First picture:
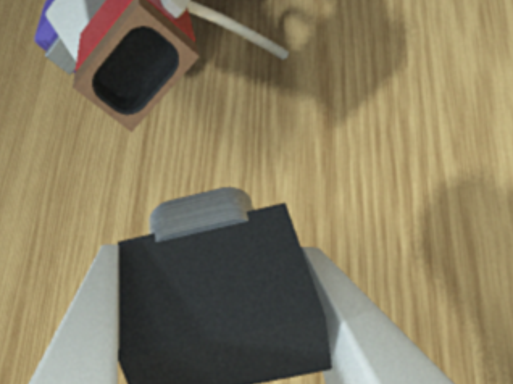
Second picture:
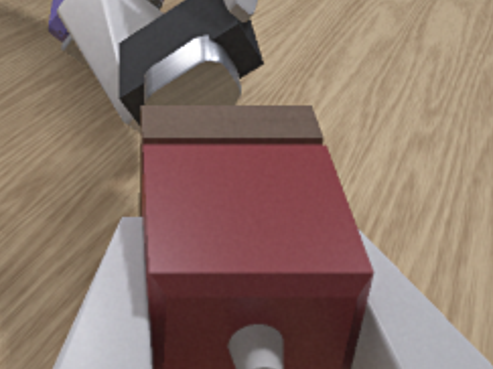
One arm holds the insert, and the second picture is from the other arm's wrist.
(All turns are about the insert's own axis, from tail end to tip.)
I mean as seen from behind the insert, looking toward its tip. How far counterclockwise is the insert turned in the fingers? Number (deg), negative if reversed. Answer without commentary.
+17

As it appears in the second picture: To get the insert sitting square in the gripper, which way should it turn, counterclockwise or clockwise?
counterclockwise

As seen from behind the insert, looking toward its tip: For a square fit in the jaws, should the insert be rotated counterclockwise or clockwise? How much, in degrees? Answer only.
17° clockwise
